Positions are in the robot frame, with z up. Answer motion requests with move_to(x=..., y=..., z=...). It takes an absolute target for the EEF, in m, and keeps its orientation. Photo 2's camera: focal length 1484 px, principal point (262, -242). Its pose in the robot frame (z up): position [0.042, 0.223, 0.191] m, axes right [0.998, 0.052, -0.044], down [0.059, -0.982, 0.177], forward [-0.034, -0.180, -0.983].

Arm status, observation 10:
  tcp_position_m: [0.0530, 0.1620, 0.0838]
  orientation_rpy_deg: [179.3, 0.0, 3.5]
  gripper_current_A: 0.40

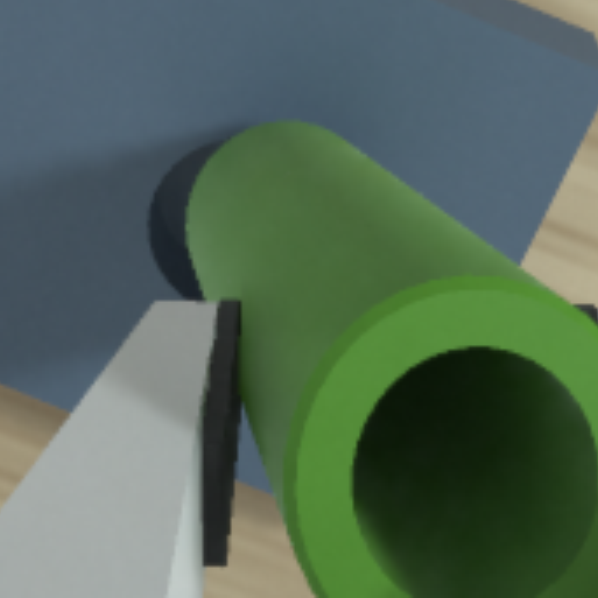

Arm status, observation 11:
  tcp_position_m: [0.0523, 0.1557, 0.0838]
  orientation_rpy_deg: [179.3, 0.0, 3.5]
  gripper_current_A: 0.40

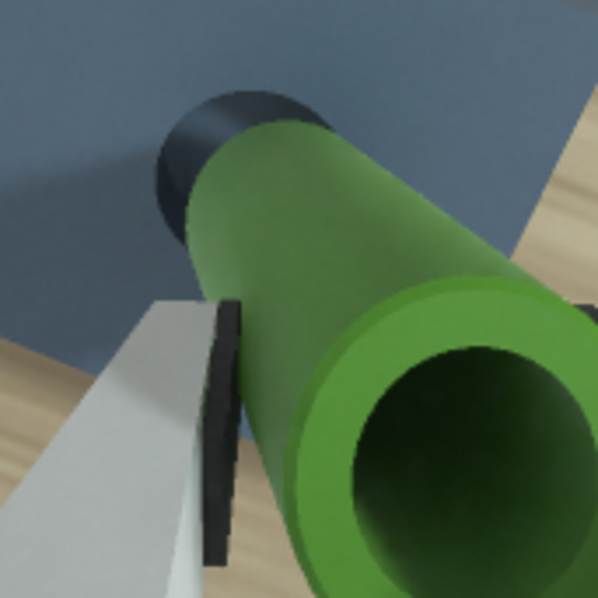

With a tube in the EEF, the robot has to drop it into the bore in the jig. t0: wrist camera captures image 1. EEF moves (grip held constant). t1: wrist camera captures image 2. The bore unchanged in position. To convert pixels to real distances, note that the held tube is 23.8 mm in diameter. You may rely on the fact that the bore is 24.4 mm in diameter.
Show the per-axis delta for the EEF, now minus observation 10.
[-0.0007, -0.0063, 0.0000]
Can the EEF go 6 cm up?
move_to(x=0.0523, y=0.1557, z=0.1438)
